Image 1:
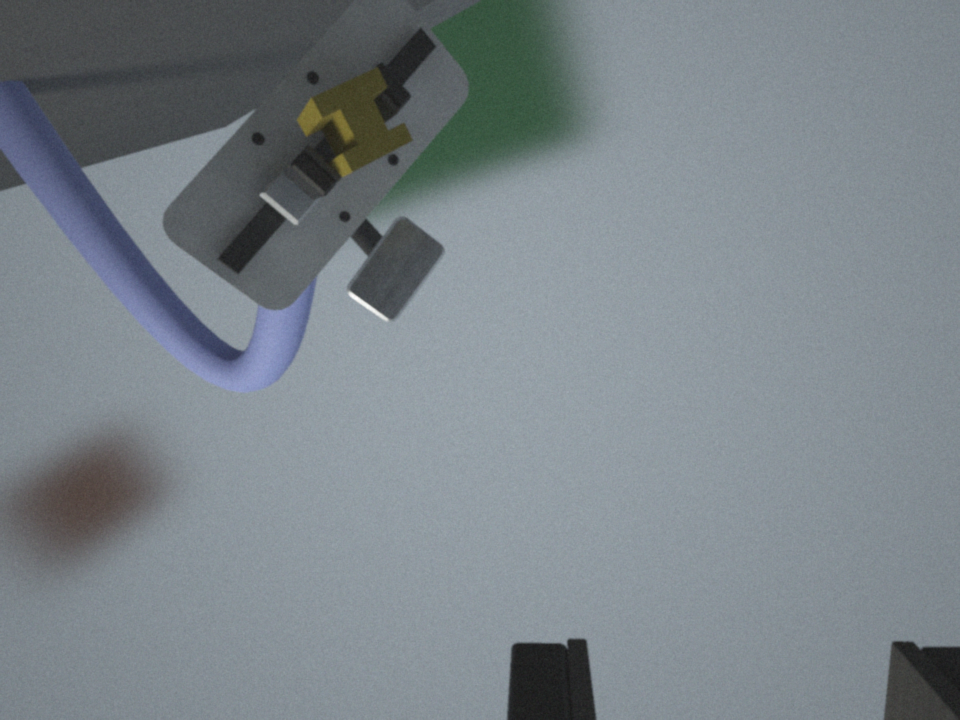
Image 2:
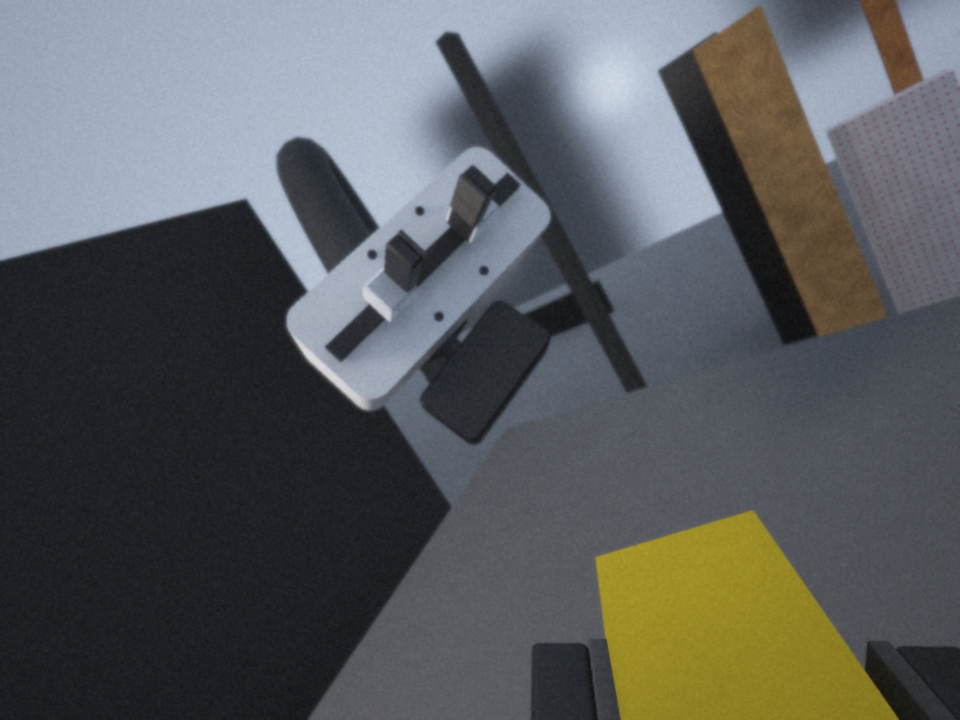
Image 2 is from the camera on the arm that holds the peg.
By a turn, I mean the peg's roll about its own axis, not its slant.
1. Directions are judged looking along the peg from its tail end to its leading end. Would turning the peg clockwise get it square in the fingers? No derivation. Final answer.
yes
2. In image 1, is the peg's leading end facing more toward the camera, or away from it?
toward
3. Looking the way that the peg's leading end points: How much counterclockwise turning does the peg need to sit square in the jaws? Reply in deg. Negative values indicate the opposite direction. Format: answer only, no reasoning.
-19.5
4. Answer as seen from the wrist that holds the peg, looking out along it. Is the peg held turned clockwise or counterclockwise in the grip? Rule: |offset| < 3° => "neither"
counterclockwise
